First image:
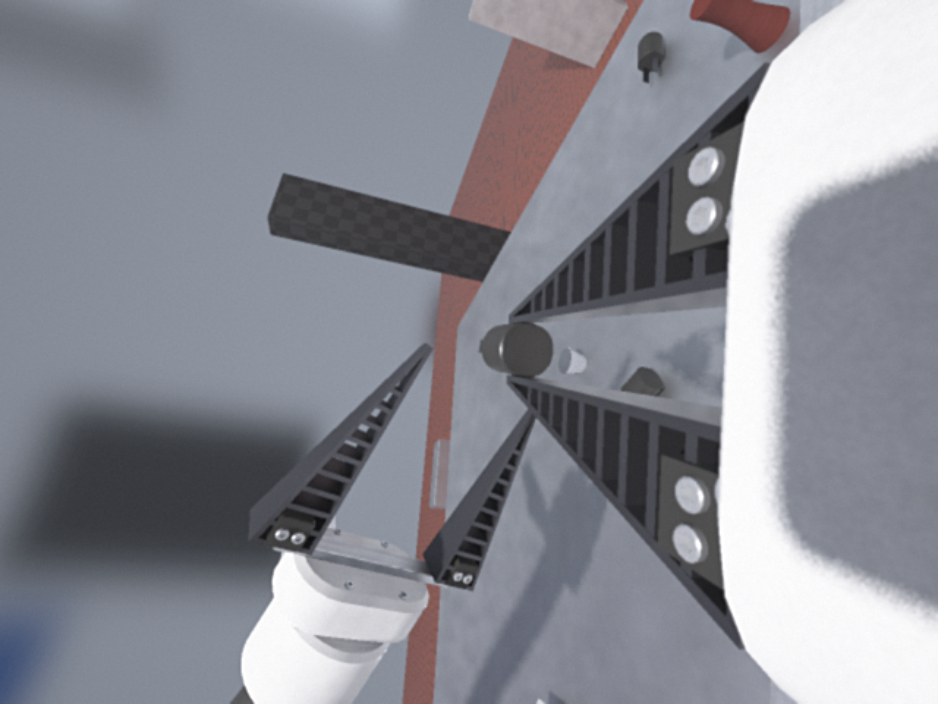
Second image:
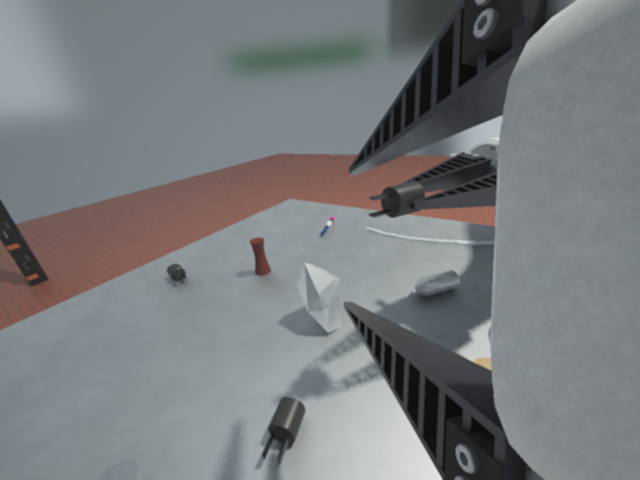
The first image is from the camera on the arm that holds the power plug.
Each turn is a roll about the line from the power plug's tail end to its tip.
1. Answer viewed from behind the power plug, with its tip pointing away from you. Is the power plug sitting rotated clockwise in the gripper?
yes

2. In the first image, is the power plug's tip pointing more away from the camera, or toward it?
away

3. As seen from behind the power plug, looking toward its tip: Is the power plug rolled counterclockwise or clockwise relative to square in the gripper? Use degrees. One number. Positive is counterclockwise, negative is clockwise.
-8
